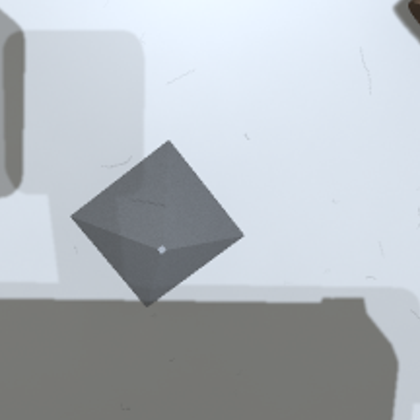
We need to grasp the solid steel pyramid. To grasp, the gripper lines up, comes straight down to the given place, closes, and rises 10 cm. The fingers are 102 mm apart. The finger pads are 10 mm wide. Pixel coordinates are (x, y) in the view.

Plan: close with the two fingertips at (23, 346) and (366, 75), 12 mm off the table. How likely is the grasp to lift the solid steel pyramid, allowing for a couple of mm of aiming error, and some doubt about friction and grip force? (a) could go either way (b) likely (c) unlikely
a
